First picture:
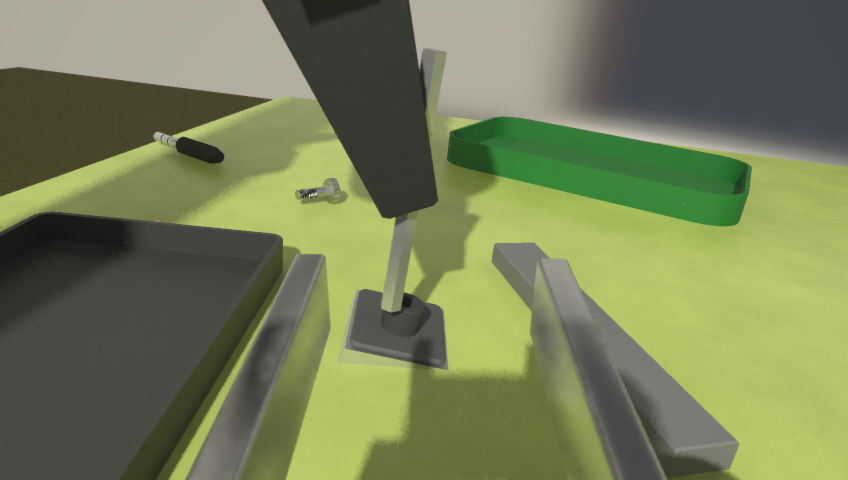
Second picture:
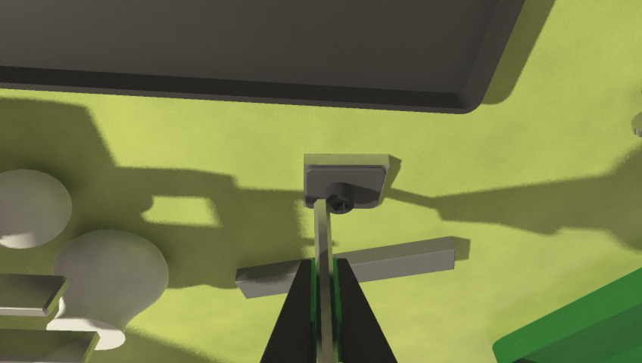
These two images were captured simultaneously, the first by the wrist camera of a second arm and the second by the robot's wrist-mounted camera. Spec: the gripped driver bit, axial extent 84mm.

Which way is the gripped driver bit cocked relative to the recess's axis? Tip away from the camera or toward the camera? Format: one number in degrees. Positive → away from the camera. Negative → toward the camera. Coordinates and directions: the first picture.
0.6
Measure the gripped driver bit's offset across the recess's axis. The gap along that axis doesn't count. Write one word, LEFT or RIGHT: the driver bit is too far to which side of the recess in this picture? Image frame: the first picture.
LEFT
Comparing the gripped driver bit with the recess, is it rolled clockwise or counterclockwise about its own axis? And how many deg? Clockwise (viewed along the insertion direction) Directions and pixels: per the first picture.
3.5 degrees counterclockwise
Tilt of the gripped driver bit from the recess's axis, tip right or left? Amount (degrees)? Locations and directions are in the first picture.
4.7 degrees right
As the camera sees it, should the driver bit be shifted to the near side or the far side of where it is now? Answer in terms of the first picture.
the far side
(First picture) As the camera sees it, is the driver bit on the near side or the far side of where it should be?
the near side
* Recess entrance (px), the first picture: [406, 301]
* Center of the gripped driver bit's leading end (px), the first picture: [390, 307]
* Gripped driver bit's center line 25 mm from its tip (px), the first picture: [402, 240]
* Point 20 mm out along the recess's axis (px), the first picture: [420, 251]
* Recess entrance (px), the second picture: [339, 206]
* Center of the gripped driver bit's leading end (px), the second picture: [321, 202]
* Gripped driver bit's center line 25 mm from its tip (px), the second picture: [323, 248]
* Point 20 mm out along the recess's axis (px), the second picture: [342, 243]
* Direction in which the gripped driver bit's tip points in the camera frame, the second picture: [-0.03, -0.73, 0.68]
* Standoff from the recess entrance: 1.6 mm
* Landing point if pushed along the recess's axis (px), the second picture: [321, 200]
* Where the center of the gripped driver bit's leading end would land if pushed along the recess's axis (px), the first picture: [389, 311]
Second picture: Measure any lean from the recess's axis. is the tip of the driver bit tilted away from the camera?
yes
